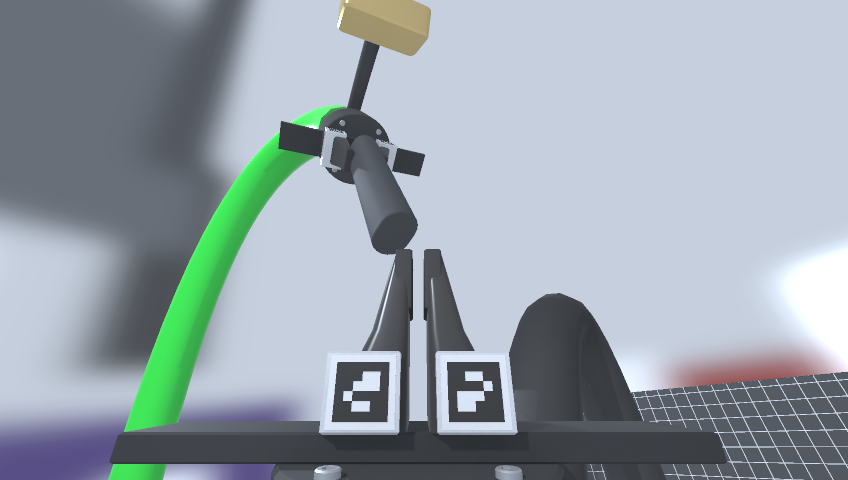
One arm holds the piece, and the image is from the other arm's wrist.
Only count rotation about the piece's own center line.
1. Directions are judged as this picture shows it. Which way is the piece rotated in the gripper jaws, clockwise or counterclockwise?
clockwise
